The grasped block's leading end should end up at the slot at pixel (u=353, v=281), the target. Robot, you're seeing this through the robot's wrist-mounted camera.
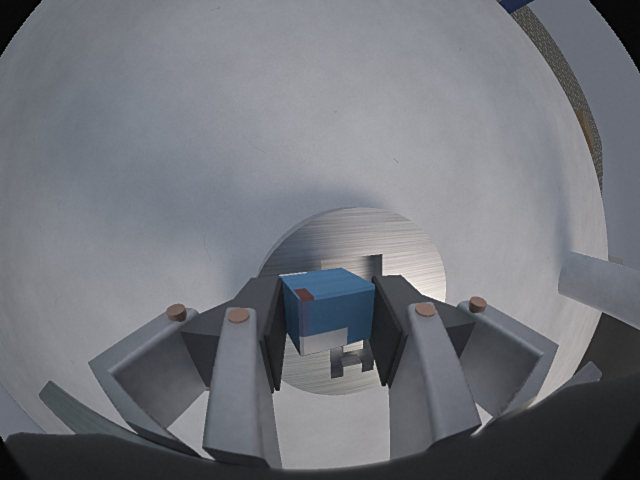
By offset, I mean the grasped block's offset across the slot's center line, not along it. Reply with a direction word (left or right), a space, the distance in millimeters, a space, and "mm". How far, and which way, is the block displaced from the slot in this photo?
left 18 mm
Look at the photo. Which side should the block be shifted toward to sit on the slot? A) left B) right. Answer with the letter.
B
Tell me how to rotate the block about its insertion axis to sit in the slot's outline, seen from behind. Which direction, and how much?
Counterclockwise, 3 degrees
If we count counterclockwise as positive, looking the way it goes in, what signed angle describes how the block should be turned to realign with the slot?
3°
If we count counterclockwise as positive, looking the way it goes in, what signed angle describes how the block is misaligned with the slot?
-3°
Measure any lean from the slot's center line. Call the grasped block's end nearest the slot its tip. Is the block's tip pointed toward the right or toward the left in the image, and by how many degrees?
Toward the left, 12°
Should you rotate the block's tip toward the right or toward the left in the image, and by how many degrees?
Toward the right, 12°
